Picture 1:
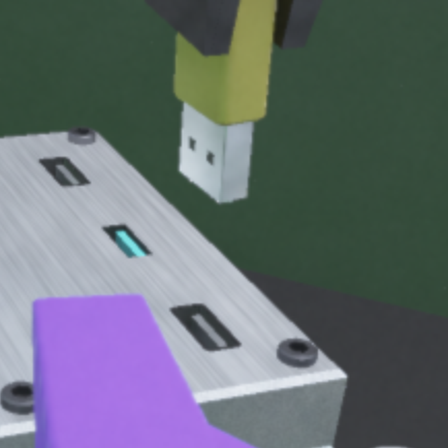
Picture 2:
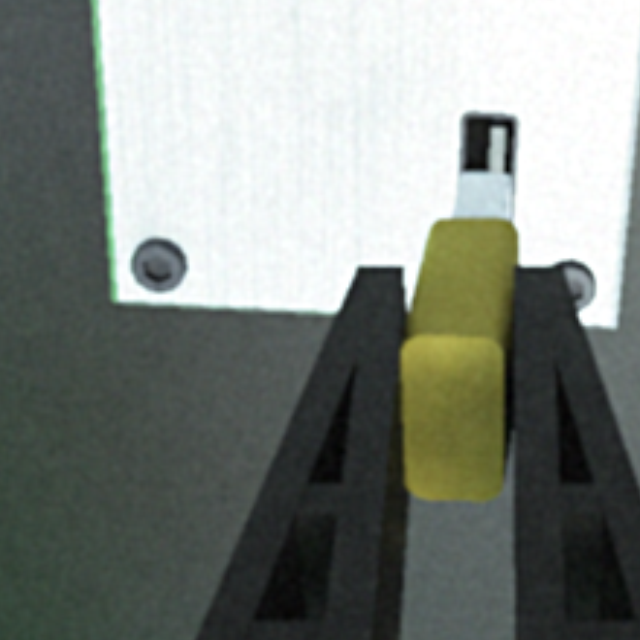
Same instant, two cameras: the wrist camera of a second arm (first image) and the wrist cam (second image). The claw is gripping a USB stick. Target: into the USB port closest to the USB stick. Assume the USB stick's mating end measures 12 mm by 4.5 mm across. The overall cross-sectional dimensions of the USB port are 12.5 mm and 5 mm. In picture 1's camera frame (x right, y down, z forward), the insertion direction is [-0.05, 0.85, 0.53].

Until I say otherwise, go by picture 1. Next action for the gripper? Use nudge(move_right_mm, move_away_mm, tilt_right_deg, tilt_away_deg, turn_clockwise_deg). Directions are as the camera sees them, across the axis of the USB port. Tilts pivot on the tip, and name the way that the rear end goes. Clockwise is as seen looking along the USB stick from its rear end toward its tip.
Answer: nudge(1.7, -2.7, 3, 2, 3)
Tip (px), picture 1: (212, 184)
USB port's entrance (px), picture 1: (204, 326)
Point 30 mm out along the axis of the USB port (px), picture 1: (229, 142)
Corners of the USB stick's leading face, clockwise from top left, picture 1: (178, 171), (205, 166), (247, 198), (219, 204)
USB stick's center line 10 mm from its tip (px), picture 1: (217, 119)
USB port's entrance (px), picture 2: (487, 175)
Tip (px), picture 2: (485, 235)
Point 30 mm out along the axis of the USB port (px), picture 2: (483, 306)
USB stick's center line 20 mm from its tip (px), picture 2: (467, 338)
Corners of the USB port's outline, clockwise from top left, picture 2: (465, 115), (515, 118), (508, 232), (460, 230)
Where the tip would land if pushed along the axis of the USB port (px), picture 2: (487, 145)
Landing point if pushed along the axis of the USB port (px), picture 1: (194, 316)
